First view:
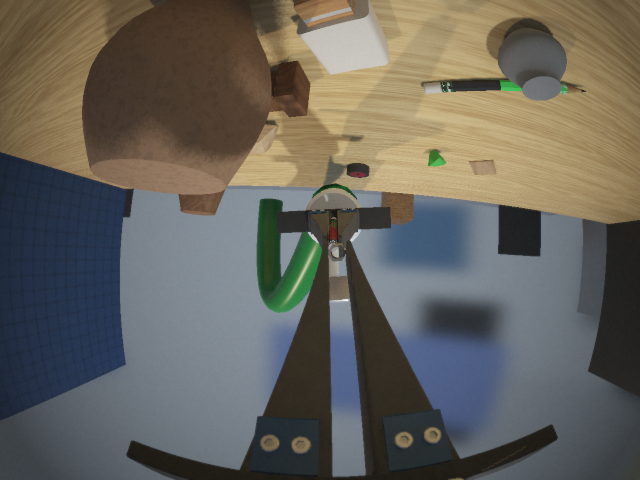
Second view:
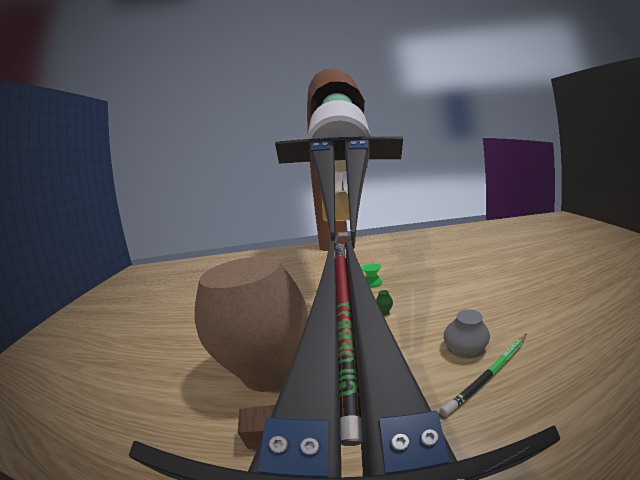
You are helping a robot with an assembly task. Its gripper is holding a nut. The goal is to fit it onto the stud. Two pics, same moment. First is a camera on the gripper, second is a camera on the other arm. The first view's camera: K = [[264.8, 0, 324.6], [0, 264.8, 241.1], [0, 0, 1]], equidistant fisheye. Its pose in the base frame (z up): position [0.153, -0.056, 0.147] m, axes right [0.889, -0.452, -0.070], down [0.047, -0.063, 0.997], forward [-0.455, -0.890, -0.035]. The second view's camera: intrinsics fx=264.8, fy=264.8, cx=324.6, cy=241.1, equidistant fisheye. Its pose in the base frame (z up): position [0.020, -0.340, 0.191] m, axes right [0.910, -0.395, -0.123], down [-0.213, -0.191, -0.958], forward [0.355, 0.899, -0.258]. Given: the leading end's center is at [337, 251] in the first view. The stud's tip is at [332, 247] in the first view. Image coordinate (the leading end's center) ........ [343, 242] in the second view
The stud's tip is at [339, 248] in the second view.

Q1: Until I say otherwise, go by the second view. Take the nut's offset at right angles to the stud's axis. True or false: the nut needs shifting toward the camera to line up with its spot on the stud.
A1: False
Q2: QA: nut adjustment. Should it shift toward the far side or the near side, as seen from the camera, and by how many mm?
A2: Far side, 1.2 mm
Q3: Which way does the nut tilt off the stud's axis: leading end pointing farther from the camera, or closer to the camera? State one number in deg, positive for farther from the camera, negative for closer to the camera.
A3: -5
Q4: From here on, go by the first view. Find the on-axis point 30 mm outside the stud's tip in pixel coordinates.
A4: [332, 262]
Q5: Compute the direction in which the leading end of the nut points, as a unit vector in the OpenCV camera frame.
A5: [0.13, -0.14, 0.98]
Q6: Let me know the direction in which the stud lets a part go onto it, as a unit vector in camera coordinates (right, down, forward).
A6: [0.04, -0.22, 0.97]
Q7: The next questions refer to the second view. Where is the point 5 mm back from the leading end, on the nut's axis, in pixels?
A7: [342, 239]
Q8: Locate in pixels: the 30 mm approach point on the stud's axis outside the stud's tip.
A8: [337, 225]
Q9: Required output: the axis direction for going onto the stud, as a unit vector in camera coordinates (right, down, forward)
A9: [-0.01, 0.50, -0.86]
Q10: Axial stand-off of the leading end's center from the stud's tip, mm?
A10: 3.9 mm
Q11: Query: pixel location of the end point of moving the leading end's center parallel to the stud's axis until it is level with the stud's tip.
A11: [344, 246]
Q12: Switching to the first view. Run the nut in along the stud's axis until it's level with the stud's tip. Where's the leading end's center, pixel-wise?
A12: [337, 249]
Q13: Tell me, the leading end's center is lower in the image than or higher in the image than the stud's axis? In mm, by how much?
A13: 1.3 mm lower
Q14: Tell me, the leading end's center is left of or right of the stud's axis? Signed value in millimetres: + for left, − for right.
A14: -2.7
